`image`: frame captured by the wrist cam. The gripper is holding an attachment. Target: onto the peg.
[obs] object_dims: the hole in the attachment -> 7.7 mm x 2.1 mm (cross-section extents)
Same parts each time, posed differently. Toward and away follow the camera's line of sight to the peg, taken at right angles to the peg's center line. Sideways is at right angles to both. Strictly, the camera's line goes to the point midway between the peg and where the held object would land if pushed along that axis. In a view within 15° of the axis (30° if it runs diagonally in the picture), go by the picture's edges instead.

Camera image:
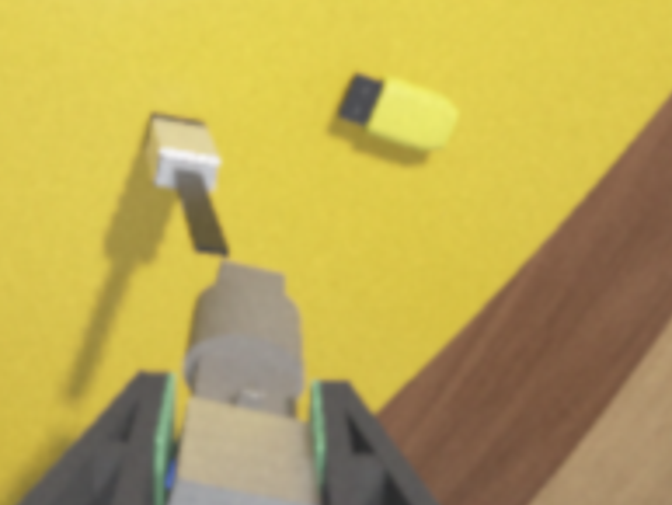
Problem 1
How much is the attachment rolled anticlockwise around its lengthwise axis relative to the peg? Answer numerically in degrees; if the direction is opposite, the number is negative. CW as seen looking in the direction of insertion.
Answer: -2
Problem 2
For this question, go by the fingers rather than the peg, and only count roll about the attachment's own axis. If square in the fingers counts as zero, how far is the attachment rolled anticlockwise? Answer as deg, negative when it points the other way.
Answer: -12
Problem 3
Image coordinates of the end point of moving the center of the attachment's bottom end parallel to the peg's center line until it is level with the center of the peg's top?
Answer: (238, 254)

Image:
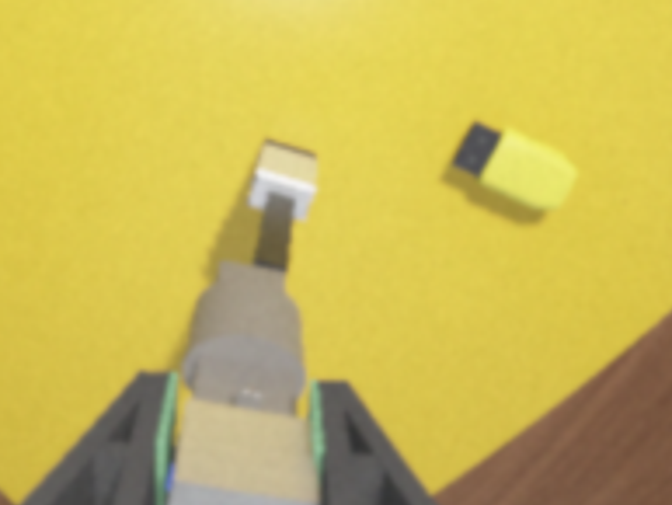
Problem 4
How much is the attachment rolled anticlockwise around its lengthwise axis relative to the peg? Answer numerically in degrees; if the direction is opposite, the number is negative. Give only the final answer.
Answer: 5
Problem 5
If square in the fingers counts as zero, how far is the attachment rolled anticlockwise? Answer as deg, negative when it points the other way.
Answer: -9
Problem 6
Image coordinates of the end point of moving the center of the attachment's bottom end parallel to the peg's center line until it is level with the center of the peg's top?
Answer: (253, 261)

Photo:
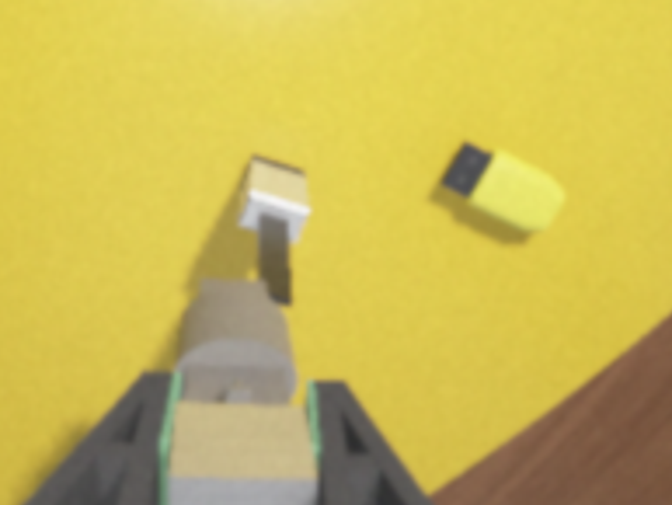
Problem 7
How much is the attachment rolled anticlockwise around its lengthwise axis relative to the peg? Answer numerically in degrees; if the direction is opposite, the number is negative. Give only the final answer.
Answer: 16
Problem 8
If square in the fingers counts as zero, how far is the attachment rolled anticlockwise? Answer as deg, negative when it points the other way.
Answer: 0
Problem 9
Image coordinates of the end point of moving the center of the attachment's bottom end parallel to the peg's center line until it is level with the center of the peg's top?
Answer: (233, 286)

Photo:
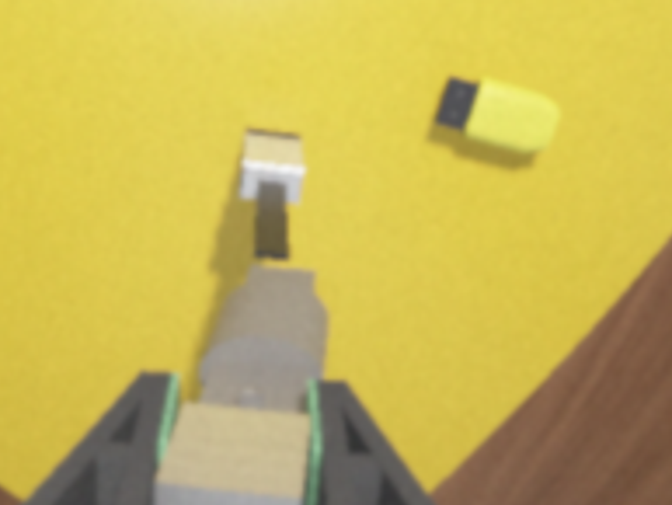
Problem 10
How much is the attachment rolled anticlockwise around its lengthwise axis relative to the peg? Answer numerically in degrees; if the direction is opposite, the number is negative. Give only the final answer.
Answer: 5
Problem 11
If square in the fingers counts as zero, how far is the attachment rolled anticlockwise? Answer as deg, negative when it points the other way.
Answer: 0
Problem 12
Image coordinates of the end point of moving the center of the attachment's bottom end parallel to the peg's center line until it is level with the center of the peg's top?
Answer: (281, 260)

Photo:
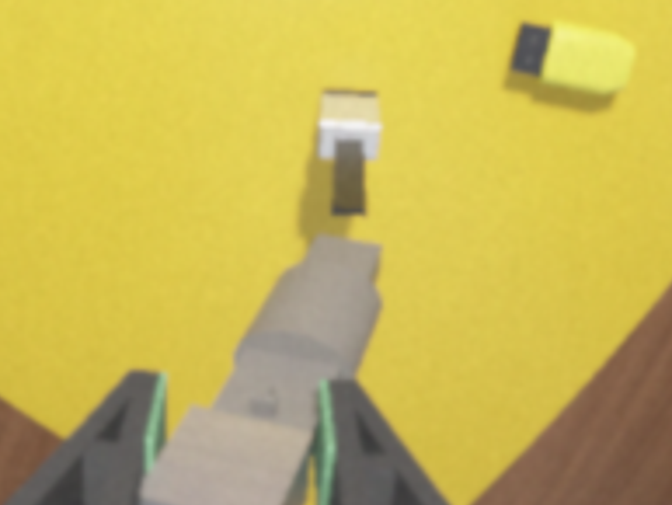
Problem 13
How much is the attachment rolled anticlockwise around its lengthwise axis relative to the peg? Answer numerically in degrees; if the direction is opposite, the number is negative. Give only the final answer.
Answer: 0
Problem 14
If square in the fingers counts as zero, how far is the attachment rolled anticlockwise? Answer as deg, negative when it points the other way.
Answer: 1
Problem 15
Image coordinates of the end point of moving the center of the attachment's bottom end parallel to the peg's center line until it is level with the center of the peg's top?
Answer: (348, 220)

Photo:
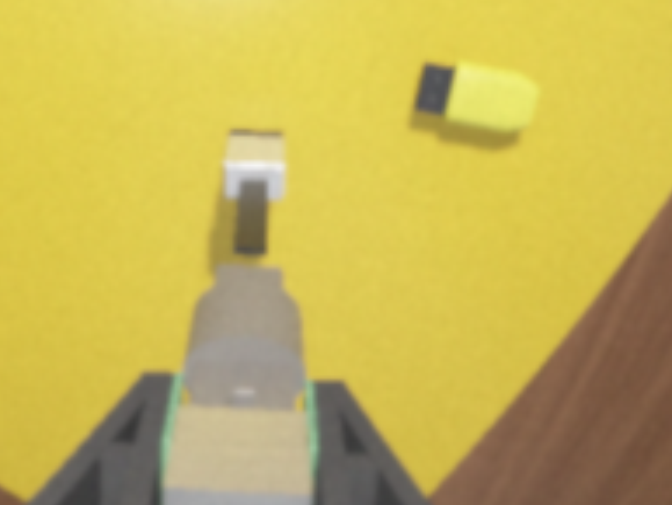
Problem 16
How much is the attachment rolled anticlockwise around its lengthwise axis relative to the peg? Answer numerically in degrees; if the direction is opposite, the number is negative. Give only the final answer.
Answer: 0
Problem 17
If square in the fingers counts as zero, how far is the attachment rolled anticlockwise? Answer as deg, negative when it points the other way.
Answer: 0
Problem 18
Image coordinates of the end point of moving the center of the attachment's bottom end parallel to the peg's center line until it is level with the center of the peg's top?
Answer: (250, 251)

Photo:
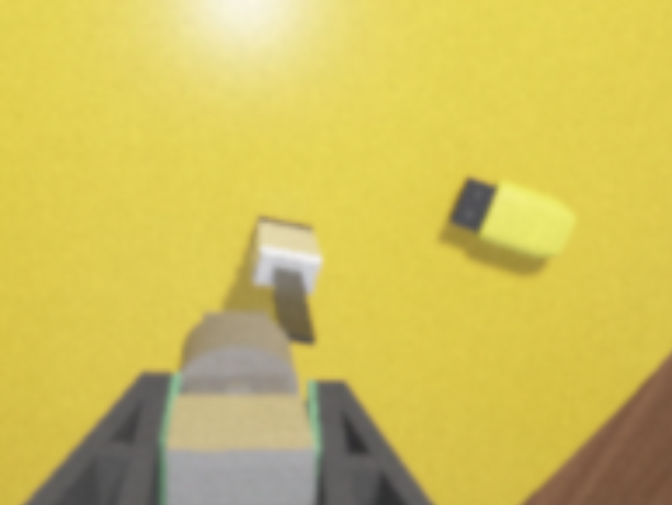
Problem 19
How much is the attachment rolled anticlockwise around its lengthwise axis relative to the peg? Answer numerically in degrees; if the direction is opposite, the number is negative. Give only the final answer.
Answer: 13
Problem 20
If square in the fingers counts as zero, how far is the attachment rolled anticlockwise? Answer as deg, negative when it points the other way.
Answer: 3
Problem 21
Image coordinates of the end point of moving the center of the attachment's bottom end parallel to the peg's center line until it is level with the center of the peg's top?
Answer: (235, 326)

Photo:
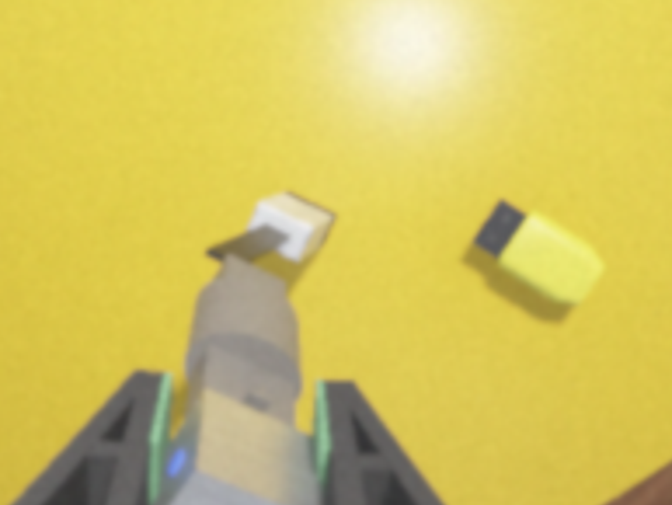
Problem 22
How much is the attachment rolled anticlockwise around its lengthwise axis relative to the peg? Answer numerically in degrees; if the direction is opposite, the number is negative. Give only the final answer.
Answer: -6
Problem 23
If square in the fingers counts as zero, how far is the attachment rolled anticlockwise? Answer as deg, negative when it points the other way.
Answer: -26
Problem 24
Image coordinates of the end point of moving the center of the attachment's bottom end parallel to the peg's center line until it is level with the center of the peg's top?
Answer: (254, 277)
